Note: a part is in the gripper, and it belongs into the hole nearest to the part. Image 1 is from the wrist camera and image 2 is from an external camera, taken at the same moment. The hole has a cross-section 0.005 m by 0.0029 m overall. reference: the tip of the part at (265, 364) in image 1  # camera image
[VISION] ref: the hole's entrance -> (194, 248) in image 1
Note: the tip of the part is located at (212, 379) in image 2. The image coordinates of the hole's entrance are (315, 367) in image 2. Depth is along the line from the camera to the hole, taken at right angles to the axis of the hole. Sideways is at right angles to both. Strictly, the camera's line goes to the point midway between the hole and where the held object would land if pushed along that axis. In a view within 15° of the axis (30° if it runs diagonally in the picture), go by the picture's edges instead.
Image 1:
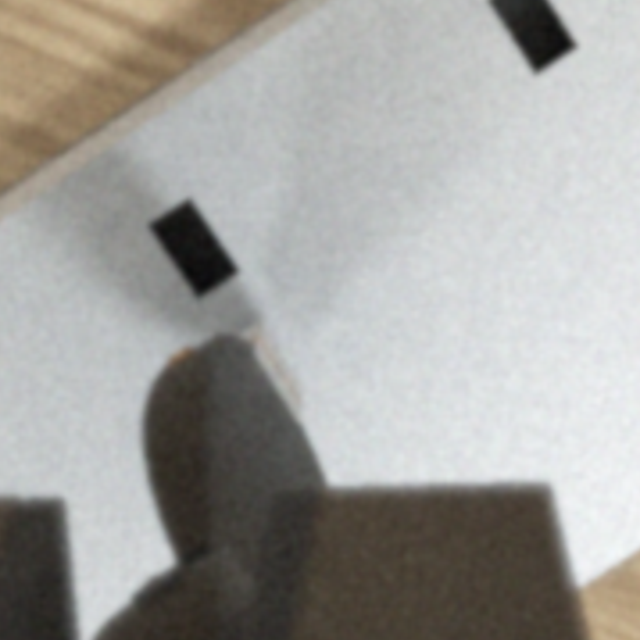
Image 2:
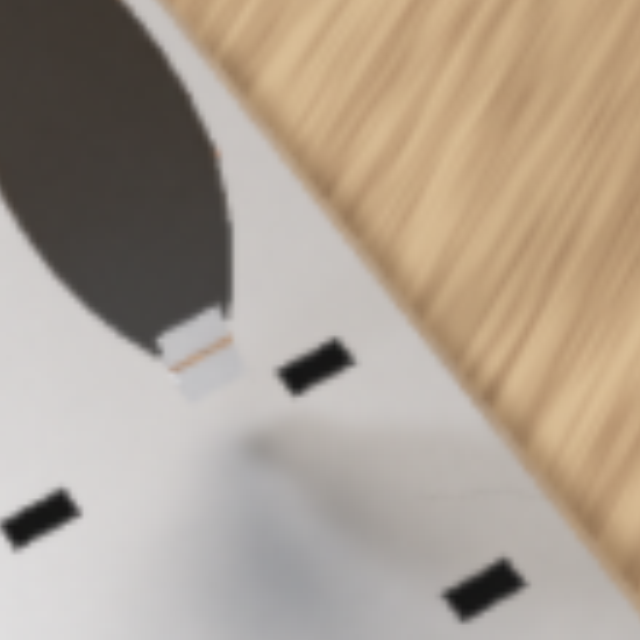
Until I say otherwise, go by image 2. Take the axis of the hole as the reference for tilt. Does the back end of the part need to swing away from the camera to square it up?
No
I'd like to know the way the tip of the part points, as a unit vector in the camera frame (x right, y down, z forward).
[0.13, 0.56, 0.82]
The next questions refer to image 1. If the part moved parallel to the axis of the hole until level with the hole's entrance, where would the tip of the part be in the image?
(265, 350)
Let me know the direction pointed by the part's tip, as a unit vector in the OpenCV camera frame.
[-0.03, -0.37, 0.93]
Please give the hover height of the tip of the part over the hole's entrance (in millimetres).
4
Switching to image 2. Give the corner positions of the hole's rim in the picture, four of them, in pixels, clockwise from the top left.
(273, 371), (337, 335), (358, 363), (293, 398)
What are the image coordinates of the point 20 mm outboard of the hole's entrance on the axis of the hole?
(251, 174)
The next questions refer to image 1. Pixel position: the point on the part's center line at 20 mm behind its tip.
(246, 476)
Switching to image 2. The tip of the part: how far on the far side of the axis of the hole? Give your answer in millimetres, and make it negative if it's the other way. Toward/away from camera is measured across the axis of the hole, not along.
-2
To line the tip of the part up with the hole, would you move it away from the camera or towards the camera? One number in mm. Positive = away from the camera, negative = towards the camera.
2
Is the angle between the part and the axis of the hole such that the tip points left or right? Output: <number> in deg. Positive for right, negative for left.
4
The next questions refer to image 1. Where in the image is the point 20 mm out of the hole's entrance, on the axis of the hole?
(187, 308)
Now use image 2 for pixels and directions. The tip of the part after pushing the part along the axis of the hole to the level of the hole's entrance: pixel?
(227, 416)
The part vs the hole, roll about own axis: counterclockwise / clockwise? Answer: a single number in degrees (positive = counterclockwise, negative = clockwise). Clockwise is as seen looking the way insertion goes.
-2
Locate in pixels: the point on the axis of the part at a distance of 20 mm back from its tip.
(108, 171)
